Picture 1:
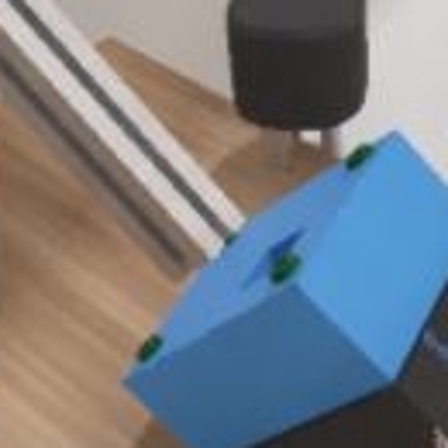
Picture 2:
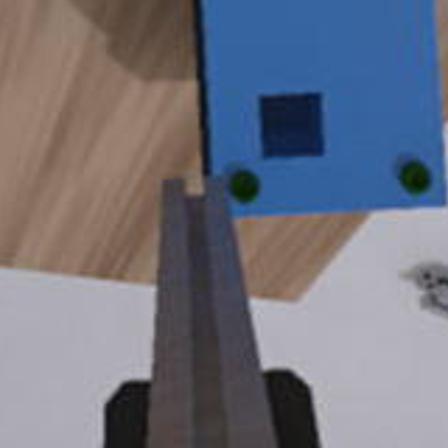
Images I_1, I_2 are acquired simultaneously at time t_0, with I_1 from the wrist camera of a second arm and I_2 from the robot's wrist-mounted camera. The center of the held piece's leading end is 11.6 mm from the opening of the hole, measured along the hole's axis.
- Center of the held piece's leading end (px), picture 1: [209, 252]
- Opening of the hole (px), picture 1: [272, 258]
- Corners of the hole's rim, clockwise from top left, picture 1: [266, 249], [307, 225], [279, 268], [238, 292]
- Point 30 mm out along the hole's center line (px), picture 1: [142, 124]
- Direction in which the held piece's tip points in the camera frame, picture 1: [0.61, 0.70, 0.38]
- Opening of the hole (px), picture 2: [291, 125]
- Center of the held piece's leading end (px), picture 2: [195, 208]
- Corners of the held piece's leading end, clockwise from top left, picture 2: [162, 179], [224, 174], [229, 237], [166, 242]
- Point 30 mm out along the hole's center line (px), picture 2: [309, 172]
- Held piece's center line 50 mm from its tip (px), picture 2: [205, 356]
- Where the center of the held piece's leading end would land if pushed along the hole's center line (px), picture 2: [197, 187]
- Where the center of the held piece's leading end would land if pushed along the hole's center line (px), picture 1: [264, 307]
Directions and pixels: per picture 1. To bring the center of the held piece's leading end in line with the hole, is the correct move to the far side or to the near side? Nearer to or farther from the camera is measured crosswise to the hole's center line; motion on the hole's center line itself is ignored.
Far side
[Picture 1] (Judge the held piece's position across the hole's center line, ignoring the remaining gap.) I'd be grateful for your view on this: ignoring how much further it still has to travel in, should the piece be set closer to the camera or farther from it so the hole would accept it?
farther
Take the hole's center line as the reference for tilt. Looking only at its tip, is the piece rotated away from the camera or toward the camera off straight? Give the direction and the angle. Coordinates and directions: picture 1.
Toward the camera, 2°
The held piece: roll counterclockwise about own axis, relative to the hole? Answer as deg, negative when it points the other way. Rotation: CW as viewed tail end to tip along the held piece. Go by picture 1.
1
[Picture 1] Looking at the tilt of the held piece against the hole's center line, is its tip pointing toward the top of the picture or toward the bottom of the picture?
Down
